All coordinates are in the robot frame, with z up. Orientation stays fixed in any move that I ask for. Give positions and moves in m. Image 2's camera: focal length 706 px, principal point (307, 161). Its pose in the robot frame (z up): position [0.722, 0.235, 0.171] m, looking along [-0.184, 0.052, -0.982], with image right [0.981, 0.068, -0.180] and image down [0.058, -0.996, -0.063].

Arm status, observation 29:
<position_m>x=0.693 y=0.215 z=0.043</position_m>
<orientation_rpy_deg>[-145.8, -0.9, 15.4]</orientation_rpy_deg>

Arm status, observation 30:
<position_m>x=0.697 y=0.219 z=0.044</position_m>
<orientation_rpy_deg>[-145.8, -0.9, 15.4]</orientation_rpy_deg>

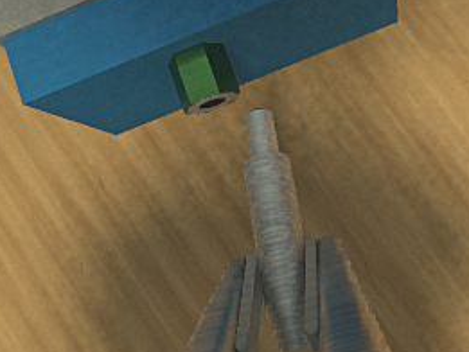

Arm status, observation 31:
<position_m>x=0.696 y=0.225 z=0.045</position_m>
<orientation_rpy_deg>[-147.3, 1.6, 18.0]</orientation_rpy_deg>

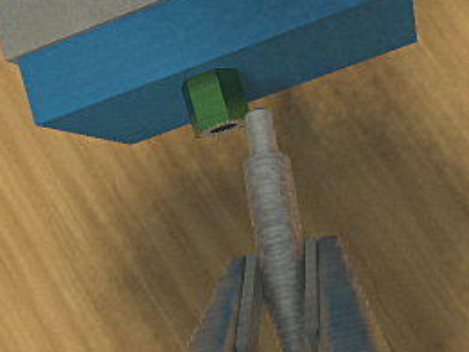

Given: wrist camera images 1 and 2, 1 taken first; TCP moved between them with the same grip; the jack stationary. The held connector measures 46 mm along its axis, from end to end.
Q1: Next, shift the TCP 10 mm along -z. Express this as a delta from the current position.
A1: x=0.000 y=0.000 z=-0.010
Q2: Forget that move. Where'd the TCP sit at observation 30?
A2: x=0.697 y=0.219 z=0.044
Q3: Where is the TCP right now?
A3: x=0.696 y=0.225 z=0.045
